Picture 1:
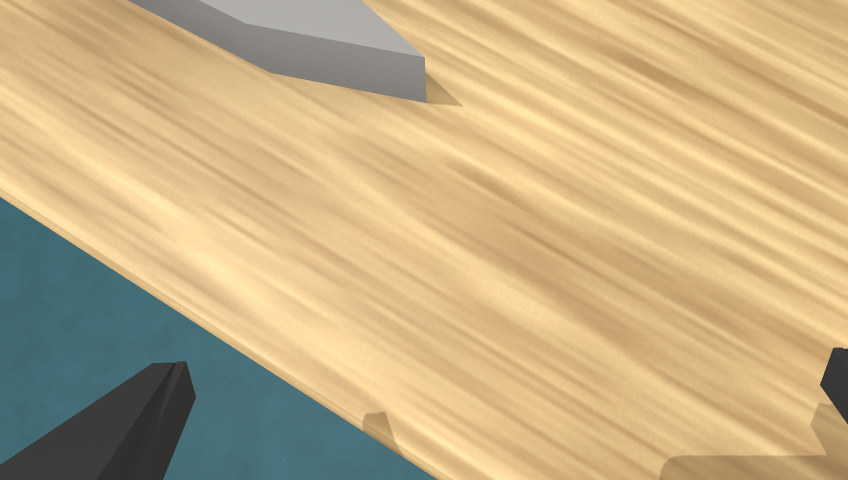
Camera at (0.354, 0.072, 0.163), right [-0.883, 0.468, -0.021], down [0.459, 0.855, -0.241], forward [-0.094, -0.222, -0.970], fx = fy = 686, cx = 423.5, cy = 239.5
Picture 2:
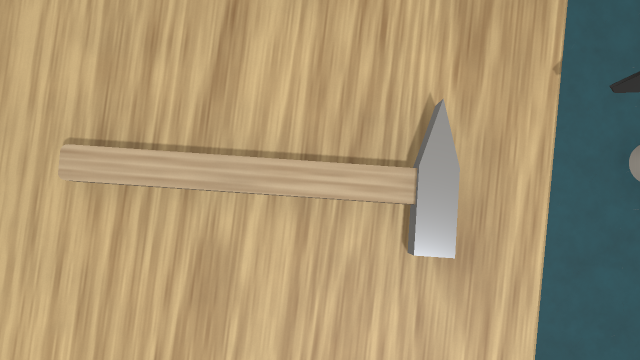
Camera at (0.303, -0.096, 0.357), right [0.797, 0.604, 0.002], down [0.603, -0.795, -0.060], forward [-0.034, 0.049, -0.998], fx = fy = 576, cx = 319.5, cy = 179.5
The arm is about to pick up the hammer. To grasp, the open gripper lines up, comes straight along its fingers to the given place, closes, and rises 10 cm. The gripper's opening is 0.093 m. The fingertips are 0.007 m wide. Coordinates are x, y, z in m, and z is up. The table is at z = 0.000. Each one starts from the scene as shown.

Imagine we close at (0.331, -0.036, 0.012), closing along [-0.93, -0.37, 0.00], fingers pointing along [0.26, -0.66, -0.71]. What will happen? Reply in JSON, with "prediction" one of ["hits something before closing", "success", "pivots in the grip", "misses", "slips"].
{"prediction": "success"}

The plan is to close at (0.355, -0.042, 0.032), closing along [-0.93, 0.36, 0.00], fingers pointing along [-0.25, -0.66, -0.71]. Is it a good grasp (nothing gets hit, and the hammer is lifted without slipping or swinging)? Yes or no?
No

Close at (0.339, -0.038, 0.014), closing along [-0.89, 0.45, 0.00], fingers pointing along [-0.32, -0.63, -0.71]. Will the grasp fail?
No
